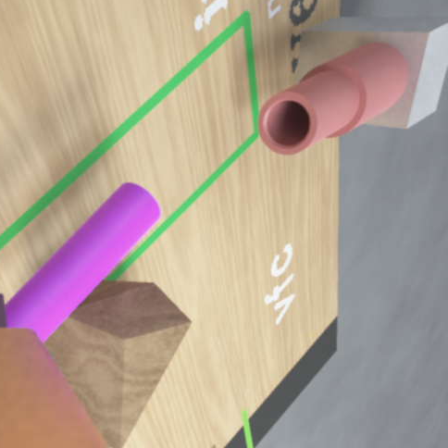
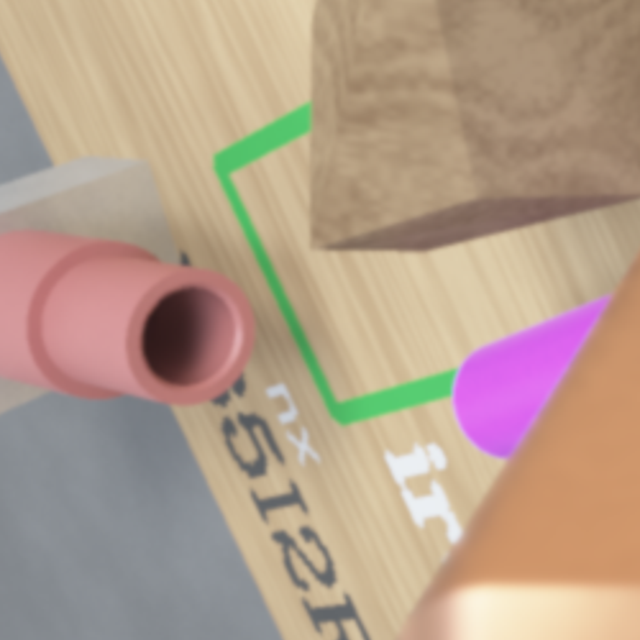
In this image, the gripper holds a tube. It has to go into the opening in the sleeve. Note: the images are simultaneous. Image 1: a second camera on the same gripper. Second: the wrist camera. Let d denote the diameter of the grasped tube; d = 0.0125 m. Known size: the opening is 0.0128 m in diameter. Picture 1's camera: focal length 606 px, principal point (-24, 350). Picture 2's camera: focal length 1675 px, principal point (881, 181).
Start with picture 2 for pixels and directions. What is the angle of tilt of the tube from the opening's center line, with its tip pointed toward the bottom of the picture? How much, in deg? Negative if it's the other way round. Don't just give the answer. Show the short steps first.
Tip at (505, 400)
10 mm back along its center line: (558, 381)
If it were straight, that would be at (569, 412)
The difference has a component of 28.5 px toward the top of the picture
At about 9.95 px/mm, that's 28.5 / 9.95 = 2.9 mm
Its back end leans asin(2.9 / 10) = 17° that way, so its tip points toward the bottom of the picture
So: 17
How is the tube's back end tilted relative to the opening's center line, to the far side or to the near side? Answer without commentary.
near side
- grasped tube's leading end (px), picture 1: (139, 202)
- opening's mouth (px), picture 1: (286, 124)
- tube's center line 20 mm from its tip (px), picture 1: (85, 258)
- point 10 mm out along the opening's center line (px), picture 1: (265, 135)
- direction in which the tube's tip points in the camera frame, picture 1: [0.68, -0.71, 0.18]
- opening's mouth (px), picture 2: (192, 337)
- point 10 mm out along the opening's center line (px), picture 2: (235, 345)
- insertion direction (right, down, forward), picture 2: [-0.79, -0.05, 0.62]
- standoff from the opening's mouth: 62.2 mm
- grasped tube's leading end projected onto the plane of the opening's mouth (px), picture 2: (192, 337)
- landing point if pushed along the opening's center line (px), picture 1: (286, 124)
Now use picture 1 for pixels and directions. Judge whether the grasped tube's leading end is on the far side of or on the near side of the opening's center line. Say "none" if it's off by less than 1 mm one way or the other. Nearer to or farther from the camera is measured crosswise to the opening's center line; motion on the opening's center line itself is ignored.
none
